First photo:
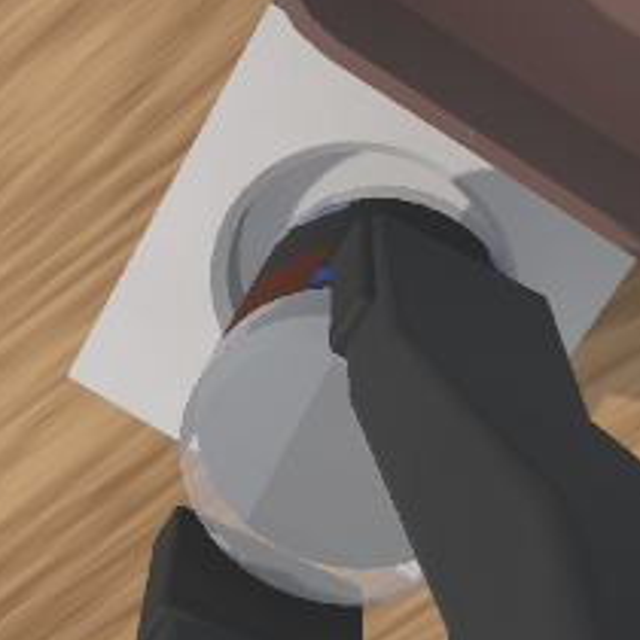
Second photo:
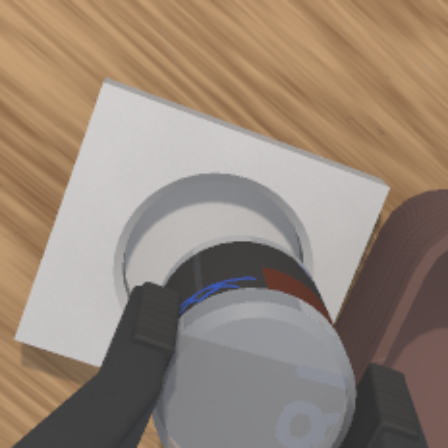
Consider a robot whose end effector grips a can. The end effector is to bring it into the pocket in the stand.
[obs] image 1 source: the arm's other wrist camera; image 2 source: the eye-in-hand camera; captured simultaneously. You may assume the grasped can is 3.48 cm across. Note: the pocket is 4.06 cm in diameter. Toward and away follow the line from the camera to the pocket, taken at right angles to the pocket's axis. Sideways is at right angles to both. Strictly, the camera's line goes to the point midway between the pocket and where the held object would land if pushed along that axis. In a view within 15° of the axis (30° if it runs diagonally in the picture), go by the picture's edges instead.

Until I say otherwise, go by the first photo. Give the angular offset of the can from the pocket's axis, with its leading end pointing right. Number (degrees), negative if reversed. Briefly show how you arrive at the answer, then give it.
Leading end at [391, 304]
30 mm back along its center line: [356, 404]
If it were straight, that would be at [352, 402]
The difference has a component of 4.7 px right
At about 8.65 px/mm, that's 4.7 / 8.65 = 0.5 mm
Its rear end leans asin(0.5 / 30) = 1° that way, so its leading end points left
Answer: -1
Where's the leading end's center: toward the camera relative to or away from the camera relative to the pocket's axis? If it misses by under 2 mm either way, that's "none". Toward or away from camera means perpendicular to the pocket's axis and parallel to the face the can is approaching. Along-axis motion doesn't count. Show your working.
The first photo: leading end at [391, 304], pocket at [362, 291]
The second photo: leading end at [237, 311], pocket at [214, 271]
Let g be the gap along the axis, d the offset away from the first photo's camera, and s the offset to the right in the first photo
s ≈ 4.3 mm
In the first photo it looks -0.1 mm out along the axis: 0.41 g + 0.91 d - 0.02 s = -0.1
In the second photo it looks 9.1 mm out along the axis: 0.28 g - 0.33 d + 0.9 s = 9.1
Solving: g = 12.2 mm, d = -5.5 mm
Answer: toward
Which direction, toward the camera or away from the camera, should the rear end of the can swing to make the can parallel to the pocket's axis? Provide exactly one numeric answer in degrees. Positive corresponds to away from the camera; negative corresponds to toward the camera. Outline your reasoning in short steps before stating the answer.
If it were straight, the can would be seen about 24° from end-on
It's seen about 24° from end-on
Its rear end leans 24 - 24 = 0°
Answer: 0
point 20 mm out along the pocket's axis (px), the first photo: [336, 349]
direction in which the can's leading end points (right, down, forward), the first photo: [0.16, -0.32, 0.94]
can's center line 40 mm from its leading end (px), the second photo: [252, 389]
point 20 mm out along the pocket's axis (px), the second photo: [218, 299]
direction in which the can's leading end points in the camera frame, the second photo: [-0.08, -0.25, 0.97]
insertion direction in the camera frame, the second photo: [-0.08, -0.23, 0.97]
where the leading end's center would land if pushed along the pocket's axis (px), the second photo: [234, 294]
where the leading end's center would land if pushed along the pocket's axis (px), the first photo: [404, 270]
